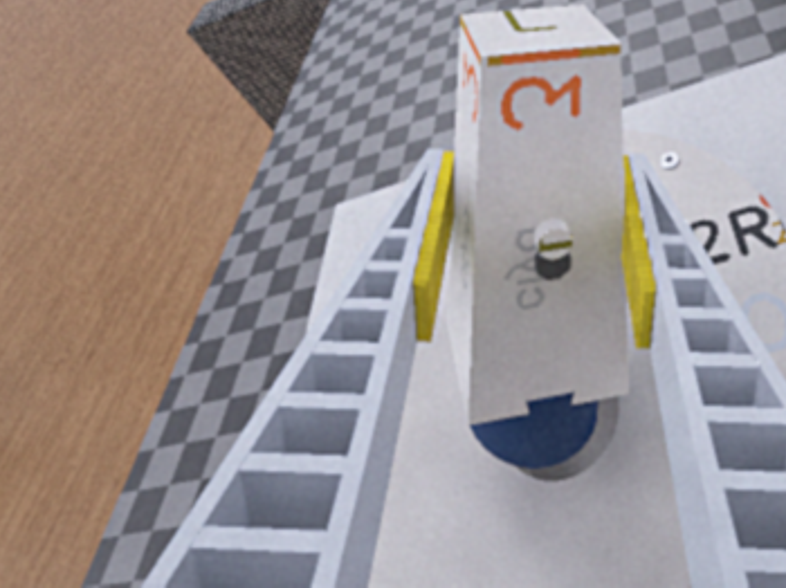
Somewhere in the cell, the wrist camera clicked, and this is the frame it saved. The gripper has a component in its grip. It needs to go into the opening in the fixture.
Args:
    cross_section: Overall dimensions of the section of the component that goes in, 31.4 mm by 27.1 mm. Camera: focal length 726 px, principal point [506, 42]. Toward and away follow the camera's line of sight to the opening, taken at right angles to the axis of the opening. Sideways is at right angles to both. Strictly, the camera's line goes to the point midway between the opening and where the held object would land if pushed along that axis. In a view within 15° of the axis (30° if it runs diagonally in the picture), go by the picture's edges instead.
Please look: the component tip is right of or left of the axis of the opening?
Left

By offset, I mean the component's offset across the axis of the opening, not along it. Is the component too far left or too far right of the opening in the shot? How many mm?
Left, 4 mm

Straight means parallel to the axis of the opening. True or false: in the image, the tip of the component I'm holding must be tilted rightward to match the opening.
True

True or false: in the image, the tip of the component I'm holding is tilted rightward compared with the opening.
False

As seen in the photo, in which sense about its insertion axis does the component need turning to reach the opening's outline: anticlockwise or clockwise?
clockwise

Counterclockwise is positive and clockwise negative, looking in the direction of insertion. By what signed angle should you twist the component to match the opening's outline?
-15°

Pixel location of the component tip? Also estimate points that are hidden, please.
[531, 411]

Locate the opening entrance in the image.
[558, 411]

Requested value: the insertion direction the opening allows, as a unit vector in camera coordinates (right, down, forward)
[0.41, 0.74, 0.53]

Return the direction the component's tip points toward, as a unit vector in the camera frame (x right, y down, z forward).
[0.00, 0.93, 0.38]

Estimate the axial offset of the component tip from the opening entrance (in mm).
6 mm

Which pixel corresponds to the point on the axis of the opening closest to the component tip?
[547, 398]

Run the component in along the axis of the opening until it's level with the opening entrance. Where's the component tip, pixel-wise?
[543, 425]

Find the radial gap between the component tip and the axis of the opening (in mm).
4 mm

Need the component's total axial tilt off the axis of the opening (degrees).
28°
